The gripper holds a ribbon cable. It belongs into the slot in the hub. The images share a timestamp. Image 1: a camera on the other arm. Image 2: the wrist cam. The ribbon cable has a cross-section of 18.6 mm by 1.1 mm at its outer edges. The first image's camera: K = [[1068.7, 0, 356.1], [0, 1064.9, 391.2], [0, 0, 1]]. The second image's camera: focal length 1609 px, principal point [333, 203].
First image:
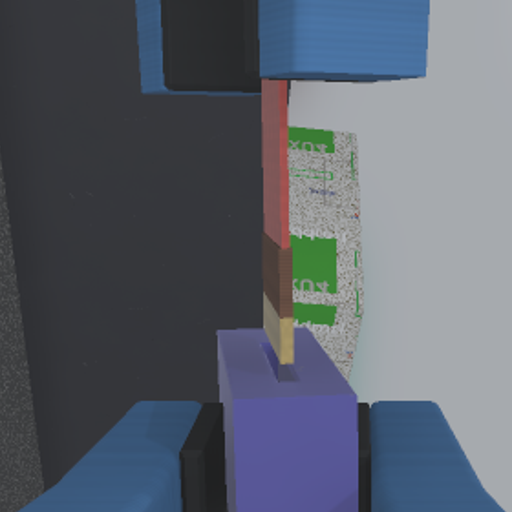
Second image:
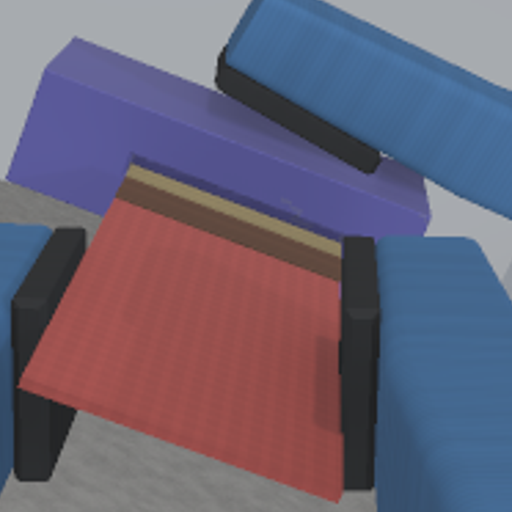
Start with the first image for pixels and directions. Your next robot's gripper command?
It's lined up and straight, so push it straight in.
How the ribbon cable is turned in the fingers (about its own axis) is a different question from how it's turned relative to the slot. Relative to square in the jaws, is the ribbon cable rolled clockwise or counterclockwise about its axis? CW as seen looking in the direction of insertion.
Clockwise
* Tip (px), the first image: [277, 344]
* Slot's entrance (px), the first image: [278, 360]
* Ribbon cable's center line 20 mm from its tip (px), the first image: [273, 128]
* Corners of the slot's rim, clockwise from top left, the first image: [262, 342], [277, 342], [297, 380], [279, 381]
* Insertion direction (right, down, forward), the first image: [0.01, 0.97, 0.22]
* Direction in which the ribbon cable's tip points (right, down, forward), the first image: [0.00, 0.97, 0.22]
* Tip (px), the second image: [234, 210]
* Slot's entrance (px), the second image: [235, 205]
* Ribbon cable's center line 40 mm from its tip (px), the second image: [193, 388]
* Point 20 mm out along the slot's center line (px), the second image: [218, 279]
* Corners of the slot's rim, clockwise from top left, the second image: [132, 156], [344, 237], [337, 253], [125, 173]
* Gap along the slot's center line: 1 mm
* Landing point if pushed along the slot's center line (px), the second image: [235, 205]
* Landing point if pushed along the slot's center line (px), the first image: [277, 360]
